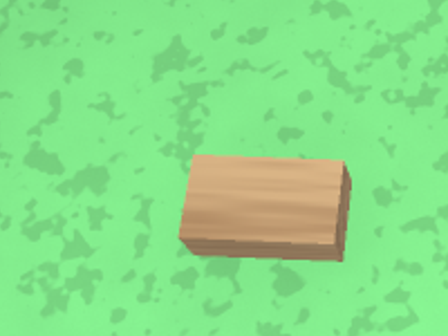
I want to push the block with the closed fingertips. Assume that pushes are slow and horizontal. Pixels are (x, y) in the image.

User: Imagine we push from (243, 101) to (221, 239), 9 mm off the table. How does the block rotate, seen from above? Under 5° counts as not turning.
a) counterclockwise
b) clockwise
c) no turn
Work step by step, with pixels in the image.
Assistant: In the image, it goes mostly down.
The center of mass is at (268, 208).
The push's line passes left of the center of mass.
Pushing down, left of the center of mass, turns it counterclockwise.
Answer: a
